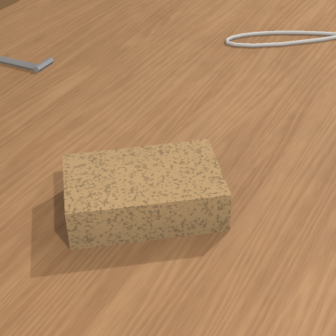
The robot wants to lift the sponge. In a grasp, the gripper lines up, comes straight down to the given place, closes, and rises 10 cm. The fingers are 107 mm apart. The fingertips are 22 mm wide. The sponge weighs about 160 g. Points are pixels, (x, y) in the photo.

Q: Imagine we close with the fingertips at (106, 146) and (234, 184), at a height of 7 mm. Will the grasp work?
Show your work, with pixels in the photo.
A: Way in: clear.
The fingers overlap it by 22 mm from their tips.
They meet a corner or a slope.
That's too steep for friction to hold.
Answer: No
